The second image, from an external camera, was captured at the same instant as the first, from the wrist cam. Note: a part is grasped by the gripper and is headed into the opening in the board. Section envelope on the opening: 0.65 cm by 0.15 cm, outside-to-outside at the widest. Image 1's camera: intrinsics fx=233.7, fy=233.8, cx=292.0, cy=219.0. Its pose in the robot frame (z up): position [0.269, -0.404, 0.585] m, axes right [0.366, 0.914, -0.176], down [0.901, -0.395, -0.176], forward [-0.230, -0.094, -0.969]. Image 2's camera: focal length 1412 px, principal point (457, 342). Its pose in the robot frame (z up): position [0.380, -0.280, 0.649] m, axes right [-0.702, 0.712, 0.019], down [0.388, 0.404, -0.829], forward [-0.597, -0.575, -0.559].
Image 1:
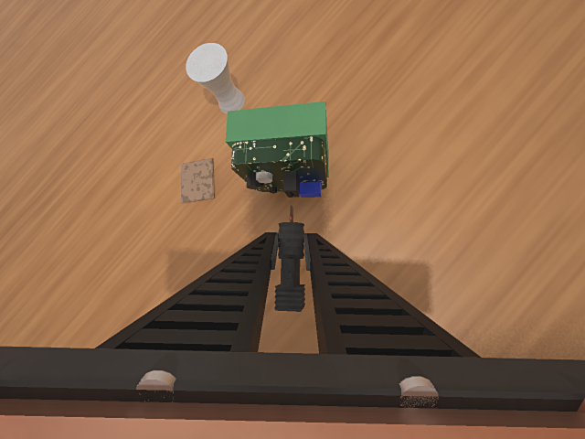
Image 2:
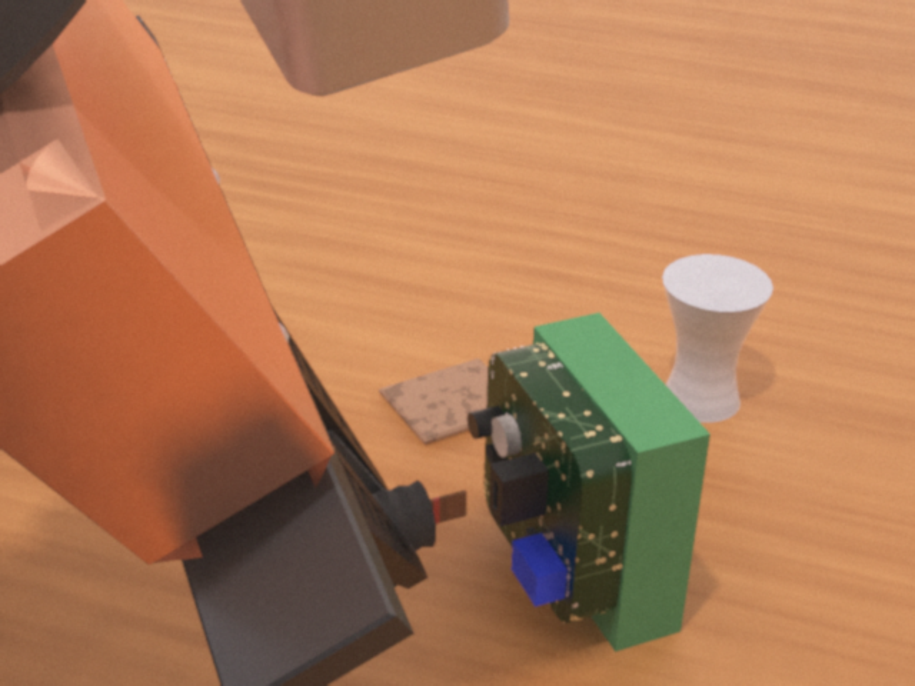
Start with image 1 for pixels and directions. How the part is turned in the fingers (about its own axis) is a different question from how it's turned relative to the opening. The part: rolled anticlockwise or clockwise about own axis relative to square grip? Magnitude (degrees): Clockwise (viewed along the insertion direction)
Anticlockwise, 11 degrees

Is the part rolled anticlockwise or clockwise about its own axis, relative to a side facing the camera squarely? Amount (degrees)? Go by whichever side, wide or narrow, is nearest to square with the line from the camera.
Hard to tell from this view: probably between 6 degrees anticlockwise and 42 degrees anticlockwise. A closer look or another angle would help.

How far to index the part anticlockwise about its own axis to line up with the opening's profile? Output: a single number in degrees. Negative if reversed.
0
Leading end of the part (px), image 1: (291, 206)
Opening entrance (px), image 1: (291, 194)
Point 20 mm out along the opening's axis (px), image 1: (291, 238)
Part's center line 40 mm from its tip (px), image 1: (290, 300)
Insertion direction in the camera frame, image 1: [0.02, -0.98, 0.18]
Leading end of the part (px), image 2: (465, 502)
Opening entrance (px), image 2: (495, 495)
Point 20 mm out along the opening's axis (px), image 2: (390, 522)
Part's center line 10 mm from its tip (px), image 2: (413, 516)
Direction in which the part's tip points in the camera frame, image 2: [0.92, -0.21, 0.33]
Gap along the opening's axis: 0.0058 m
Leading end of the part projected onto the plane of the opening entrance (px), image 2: (495, 495)
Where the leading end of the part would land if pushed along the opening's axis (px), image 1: (291, 194)

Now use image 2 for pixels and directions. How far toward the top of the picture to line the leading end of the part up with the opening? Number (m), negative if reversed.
0.0000

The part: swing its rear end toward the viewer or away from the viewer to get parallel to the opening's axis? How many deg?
0 degrees

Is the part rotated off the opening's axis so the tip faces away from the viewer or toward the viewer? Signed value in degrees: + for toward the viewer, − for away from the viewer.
0
